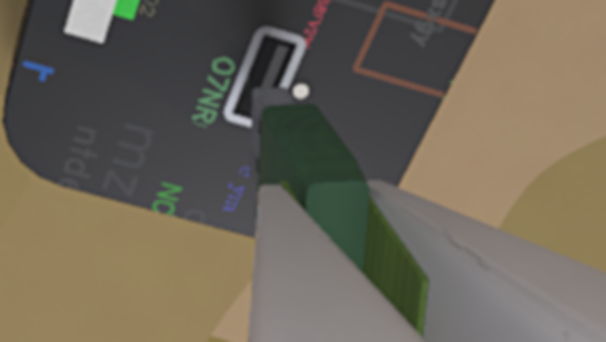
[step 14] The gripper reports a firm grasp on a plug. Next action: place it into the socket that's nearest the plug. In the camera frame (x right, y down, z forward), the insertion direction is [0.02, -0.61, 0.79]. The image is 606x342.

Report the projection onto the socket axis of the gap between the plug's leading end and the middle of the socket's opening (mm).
5.3
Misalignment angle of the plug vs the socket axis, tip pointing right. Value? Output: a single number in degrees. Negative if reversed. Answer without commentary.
-8
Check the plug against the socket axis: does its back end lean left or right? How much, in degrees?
8° right
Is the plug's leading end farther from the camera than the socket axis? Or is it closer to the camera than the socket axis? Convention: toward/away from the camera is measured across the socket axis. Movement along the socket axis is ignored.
Farther
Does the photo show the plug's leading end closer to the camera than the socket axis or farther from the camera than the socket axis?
Farther
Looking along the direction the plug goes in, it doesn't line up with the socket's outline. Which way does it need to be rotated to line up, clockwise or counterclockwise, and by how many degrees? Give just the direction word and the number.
clockwise 17
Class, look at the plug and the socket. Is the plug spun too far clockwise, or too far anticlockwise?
anticlockwise
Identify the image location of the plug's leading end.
(267, 131)
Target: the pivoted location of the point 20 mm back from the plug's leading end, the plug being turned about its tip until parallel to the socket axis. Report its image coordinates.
(279, 214)
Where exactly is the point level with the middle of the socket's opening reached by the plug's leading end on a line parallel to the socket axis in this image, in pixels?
(264, 111)
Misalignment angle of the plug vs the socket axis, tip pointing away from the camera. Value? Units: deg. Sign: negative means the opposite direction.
9
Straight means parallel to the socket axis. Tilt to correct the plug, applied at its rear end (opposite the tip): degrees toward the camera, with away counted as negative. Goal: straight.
-9°
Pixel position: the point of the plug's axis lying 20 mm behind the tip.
(300, 187)
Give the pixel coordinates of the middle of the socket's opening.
(264, 79)
